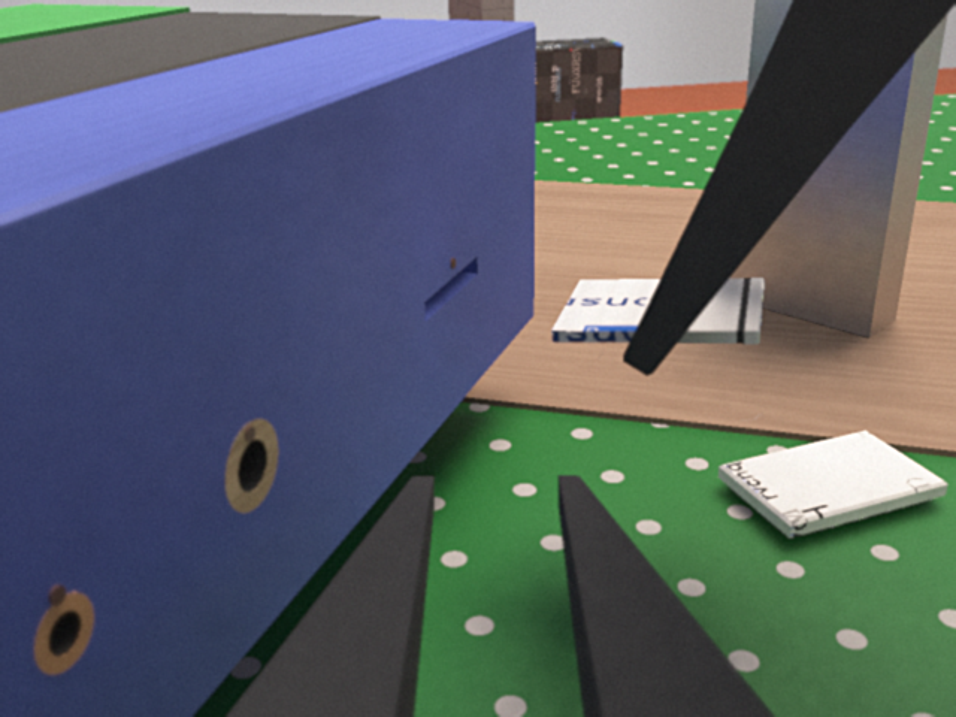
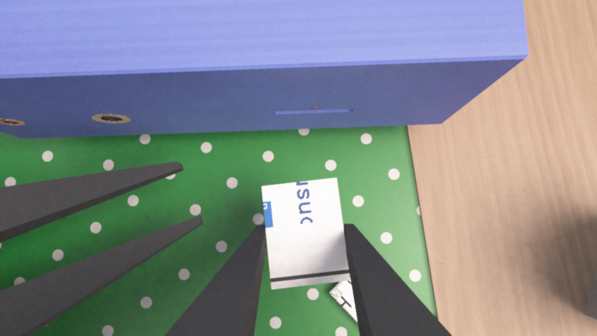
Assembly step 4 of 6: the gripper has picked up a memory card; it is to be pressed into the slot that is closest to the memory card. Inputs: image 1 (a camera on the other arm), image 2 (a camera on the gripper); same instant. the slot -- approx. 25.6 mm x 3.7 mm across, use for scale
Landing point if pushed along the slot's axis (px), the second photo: (296, 111)
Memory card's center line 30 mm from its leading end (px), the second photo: (310, 278)
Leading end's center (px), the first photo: (566, 309)
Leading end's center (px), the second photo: (299, 182)
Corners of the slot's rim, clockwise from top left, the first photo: (424, 302), (477, 256), (477, 273), (425, 321)
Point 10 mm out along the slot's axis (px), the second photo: (315, 141)
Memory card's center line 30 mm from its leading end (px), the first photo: (748, 308)
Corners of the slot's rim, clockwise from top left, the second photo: (275, 111), (353, 108), (352, 111), (275, 114)

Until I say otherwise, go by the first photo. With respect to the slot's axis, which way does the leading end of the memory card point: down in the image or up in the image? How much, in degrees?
Down, 7°

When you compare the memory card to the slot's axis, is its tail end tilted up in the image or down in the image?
Up
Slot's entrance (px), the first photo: (452, 287)

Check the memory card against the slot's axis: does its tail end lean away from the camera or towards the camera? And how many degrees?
Away, 2°

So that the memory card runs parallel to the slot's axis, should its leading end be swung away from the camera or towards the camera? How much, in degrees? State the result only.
Away, 2°
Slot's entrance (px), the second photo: (314, 111)
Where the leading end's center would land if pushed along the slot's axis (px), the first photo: (440, 294)
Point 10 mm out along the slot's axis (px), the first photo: (504, 293)
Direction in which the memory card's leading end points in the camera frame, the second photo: [-0.11, -0.97, 0.23]

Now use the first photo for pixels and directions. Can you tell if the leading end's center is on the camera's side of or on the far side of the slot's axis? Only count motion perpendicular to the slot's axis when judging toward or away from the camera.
Camera's side

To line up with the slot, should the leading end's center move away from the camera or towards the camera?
Away

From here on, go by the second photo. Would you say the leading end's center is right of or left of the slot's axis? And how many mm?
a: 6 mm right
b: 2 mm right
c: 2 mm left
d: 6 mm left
d
